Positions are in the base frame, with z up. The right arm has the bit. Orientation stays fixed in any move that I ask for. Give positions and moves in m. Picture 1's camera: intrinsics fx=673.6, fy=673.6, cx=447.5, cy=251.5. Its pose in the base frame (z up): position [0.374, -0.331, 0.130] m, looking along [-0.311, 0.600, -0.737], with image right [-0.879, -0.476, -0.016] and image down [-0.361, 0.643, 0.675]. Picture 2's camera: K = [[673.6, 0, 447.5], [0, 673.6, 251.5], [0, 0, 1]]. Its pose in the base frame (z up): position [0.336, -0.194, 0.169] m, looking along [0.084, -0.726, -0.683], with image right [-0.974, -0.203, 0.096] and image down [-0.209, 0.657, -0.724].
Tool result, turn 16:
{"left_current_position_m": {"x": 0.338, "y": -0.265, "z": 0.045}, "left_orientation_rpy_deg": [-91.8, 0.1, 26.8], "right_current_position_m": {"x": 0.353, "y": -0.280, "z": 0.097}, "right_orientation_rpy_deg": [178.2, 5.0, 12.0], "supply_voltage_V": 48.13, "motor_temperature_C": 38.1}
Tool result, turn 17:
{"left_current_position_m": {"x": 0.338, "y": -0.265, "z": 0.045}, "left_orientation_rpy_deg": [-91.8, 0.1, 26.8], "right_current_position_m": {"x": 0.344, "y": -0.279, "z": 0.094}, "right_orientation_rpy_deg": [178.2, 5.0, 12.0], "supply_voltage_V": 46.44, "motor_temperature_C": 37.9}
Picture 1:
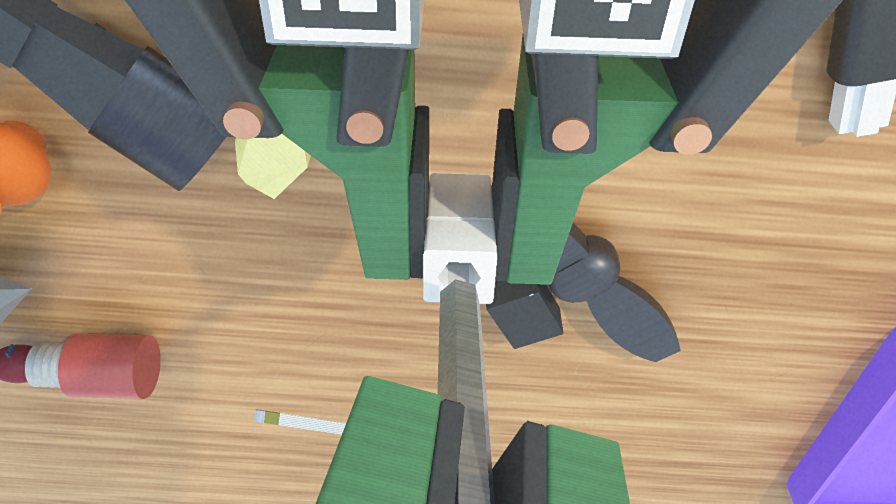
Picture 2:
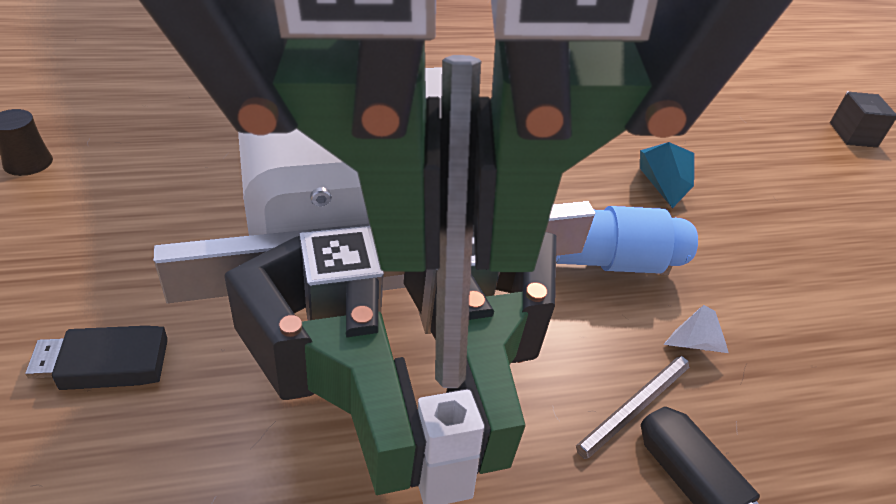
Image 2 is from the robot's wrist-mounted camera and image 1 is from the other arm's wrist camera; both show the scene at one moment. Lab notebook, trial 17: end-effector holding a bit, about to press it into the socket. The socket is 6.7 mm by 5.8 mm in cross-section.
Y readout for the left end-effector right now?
-0.265

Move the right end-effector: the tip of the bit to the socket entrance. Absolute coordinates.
{"x": 0.343, "y": -0.276, "z": 0.087}

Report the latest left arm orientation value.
[-91.8, 0.1, 26.8]
